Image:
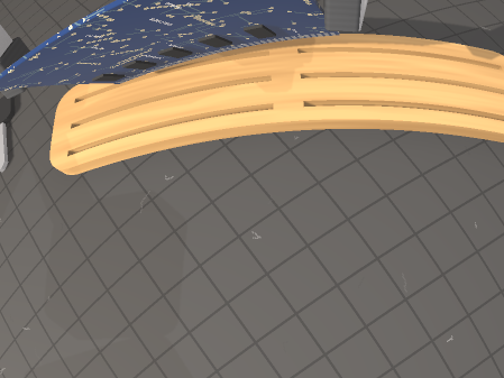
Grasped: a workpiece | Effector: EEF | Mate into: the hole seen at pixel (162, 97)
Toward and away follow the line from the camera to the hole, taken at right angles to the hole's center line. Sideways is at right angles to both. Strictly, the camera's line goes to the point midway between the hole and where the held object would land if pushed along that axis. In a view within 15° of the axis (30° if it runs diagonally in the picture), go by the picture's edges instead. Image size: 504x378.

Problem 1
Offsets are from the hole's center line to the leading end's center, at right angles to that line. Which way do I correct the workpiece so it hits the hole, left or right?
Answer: left
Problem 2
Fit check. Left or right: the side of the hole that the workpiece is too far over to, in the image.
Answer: Right
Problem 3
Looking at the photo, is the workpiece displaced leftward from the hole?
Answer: No
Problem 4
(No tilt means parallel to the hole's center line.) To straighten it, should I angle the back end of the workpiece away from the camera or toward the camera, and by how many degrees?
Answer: Away from the camera, 21.7 degrees
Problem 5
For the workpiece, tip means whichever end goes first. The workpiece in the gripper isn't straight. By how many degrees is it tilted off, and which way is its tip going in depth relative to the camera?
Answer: 21.7°, tip away from the camera
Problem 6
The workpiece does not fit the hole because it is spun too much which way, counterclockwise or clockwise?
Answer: clockwise
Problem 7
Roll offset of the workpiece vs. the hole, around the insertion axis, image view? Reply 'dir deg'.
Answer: cw 4.5
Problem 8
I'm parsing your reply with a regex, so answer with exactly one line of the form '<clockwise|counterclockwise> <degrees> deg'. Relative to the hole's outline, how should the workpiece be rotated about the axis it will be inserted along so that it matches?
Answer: counterclockwise 4.5 deg
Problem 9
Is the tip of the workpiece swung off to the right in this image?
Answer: Yes.
